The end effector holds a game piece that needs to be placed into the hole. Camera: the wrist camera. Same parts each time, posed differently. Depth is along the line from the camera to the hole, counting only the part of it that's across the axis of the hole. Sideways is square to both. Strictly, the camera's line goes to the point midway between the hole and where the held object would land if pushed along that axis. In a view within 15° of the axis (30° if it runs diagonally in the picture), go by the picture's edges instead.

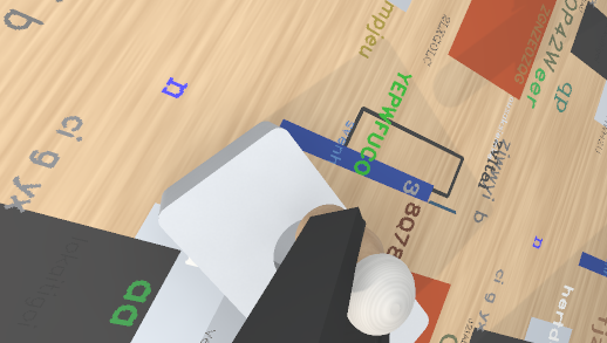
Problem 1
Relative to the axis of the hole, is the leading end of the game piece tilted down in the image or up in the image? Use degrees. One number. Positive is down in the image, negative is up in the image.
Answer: 0
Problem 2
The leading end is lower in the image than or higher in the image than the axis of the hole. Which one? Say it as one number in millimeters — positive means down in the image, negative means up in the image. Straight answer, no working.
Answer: -8.6
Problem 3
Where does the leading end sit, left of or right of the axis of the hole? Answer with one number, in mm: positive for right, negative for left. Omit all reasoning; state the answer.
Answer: 3.3
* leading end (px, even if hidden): [324, 233]
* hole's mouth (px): [306, 249]

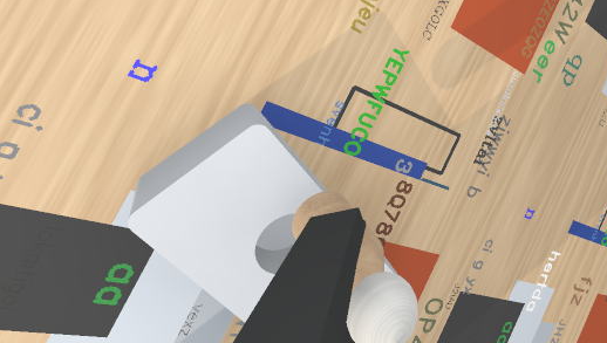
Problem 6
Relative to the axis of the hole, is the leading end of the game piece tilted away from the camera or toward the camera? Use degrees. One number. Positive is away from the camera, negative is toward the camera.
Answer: -4
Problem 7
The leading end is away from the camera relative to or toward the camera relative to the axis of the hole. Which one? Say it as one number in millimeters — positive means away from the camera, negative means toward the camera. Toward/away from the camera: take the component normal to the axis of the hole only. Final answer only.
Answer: -7.4
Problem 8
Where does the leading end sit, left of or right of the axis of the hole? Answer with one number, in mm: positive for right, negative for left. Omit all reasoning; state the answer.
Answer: 12.5
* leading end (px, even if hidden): [321, 217]
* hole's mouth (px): [289, 243]

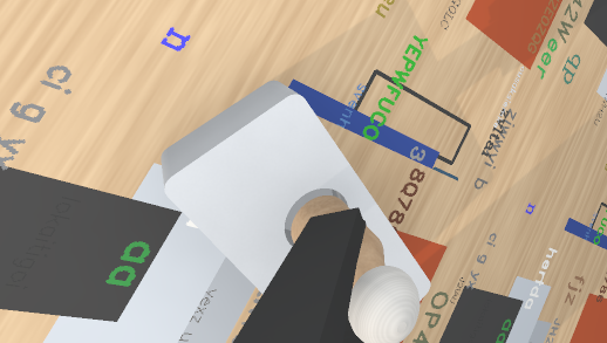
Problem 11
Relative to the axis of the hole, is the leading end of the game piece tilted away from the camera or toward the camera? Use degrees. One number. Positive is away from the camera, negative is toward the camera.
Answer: 0
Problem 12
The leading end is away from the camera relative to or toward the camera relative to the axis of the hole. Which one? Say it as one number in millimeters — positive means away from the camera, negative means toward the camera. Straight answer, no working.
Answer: 0.0
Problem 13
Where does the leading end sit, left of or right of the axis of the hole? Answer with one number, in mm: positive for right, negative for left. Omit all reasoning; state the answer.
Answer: 0.0
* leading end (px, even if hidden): [320, 223]
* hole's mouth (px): [317, 219]

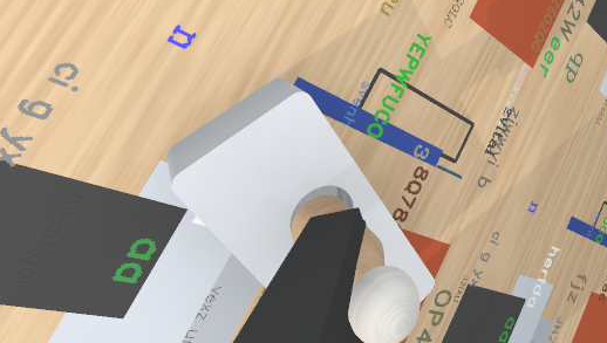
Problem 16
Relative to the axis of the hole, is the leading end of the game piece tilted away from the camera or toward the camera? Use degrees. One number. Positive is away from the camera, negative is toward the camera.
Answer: 0
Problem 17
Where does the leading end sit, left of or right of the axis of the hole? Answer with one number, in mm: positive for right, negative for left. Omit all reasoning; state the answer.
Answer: -1.9
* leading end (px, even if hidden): [320, 223]
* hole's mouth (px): [323, 217]

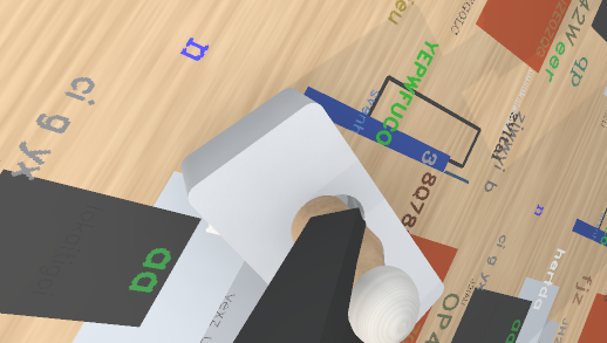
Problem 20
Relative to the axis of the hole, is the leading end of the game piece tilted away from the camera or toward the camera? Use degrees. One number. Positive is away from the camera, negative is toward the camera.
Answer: 0
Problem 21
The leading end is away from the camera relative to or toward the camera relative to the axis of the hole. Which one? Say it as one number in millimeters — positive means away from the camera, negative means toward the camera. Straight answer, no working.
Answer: -5.6
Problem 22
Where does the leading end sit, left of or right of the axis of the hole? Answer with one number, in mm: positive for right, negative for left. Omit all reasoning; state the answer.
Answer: -3.2
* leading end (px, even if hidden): [320, 223]
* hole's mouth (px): [335, 225]

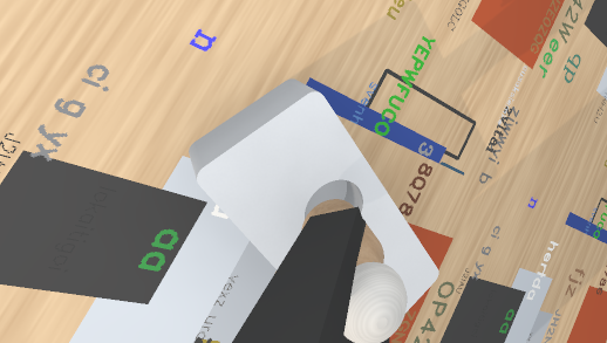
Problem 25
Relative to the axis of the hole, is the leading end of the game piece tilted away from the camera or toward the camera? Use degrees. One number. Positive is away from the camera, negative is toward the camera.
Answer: 9
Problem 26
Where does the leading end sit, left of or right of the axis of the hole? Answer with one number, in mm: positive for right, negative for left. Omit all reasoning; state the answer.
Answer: -4.7
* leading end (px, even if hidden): [331, 227]
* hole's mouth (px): [334, 209]

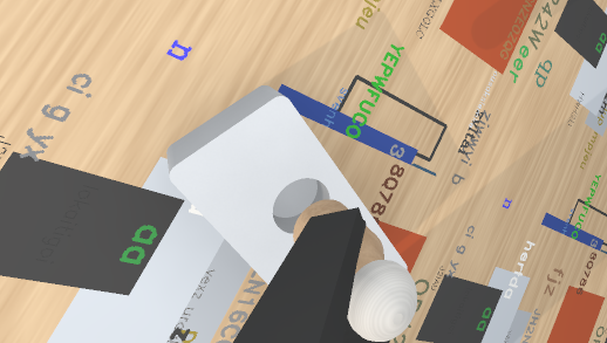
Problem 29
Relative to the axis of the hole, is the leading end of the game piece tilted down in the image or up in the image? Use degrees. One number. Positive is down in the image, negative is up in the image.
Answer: 3
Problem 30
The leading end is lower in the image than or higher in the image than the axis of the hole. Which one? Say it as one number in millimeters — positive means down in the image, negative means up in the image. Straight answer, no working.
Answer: -3.2
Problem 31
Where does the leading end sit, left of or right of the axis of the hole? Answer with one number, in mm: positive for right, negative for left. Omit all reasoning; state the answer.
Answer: -0.9
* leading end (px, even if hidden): [322, 227]
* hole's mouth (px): [302, 205]

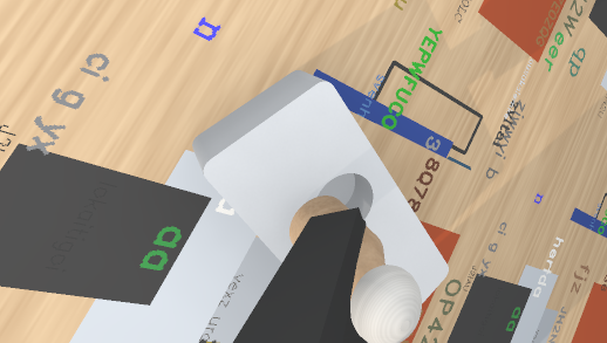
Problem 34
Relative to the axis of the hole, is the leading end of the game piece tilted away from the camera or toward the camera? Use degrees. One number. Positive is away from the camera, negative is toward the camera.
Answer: -1
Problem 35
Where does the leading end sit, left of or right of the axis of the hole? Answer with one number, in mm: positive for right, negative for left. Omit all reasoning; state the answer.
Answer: -10.4
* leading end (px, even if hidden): [318, 223]
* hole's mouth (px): [344, 203]
